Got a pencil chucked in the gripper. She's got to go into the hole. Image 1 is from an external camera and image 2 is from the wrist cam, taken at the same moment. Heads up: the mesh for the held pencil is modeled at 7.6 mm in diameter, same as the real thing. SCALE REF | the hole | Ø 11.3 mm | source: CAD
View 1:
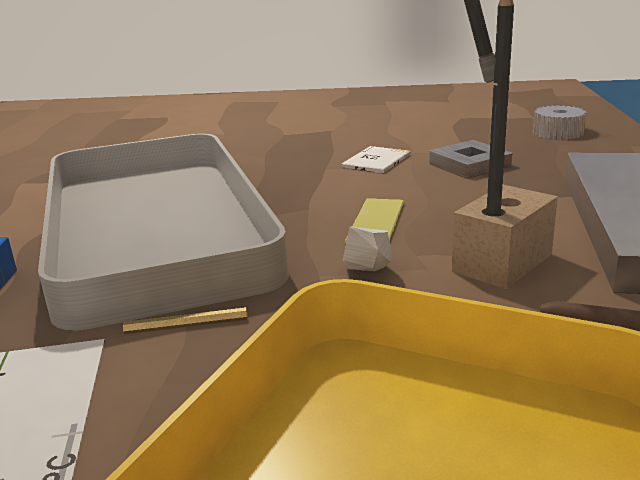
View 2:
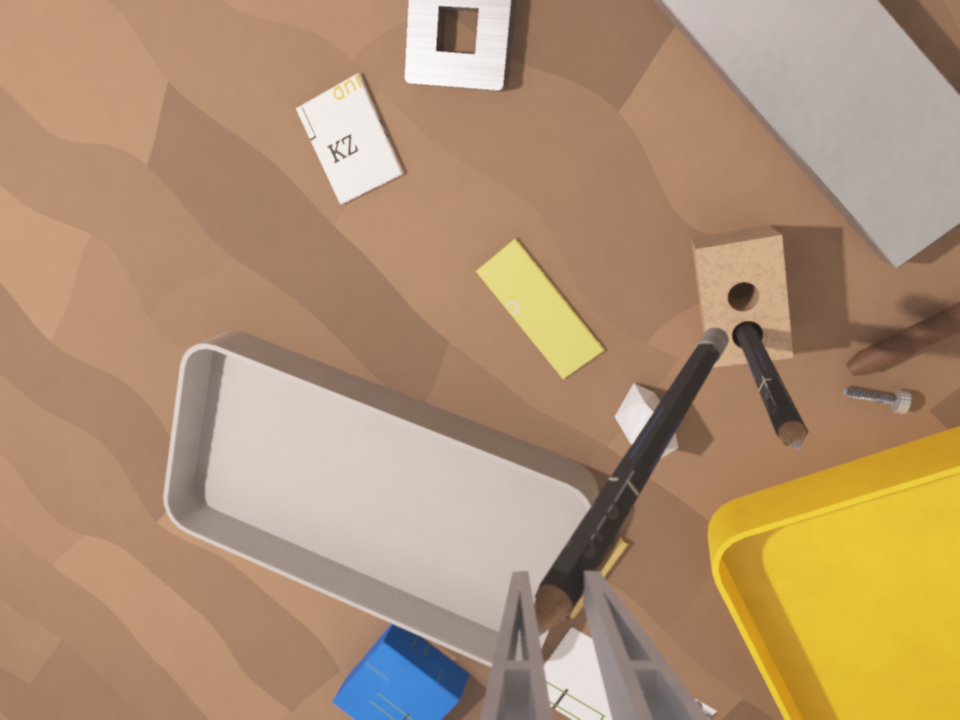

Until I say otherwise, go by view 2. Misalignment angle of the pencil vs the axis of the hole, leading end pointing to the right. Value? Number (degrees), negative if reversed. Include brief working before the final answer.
Leading end at (716, 337)
50 mm back along its center line: (669, 413)
If it were straight, that would be at (733, 395)
The difference has a component of 60.2 px to the left
At about 4.4 px/mm, that's 60.2 / 4.4 = 13.7 mm
Its back end leans asin(13.7 / 50) = 16° that way, so its leading end points to the right
Answer: 16
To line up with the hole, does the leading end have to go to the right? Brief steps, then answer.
Leading end at (716, 337), hole at (743, 296)
Gap along the axis ≈ 57.5 mm
Pushed straight in, it lands at (704, 297)
Its miss has a component of 38.4 px to the left
Scale that way ≈ 2.78 px/mm
Offset = 38.4 / 2.78 = 13.8 mm
Answer: Yes
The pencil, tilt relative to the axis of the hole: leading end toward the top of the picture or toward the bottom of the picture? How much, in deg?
8° up
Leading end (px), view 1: (492, 80)
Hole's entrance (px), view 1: (509, 202)
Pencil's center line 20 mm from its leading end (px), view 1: (481, 38)
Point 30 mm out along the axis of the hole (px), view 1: (513, 143)
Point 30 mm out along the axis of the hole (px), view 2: (753, 315)
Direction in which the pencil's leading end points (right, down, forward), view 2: [0.50, -0.40, 0.77]
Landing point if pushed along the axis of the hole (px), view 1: (486, 195)
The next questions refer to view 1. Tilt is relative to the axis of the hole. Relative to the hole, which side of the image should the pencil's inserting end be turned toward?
Left
